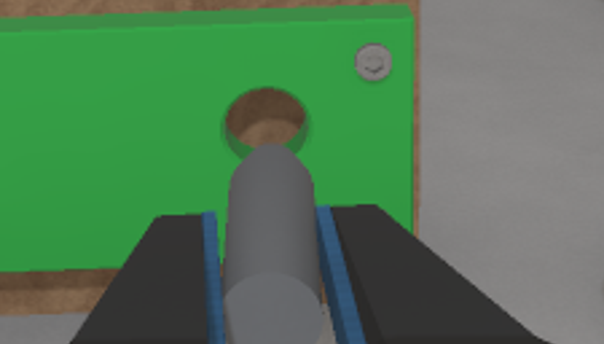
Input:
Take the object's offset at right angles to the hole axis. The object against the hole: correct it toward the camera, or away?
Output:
away

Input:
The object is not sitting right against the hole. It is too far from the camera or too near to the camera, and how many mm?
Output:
Too near to the camera, by 3.4 mm.

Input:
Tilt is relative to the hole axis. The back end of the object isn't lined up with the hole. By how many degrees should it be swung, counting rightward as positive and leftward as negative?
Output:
+2°
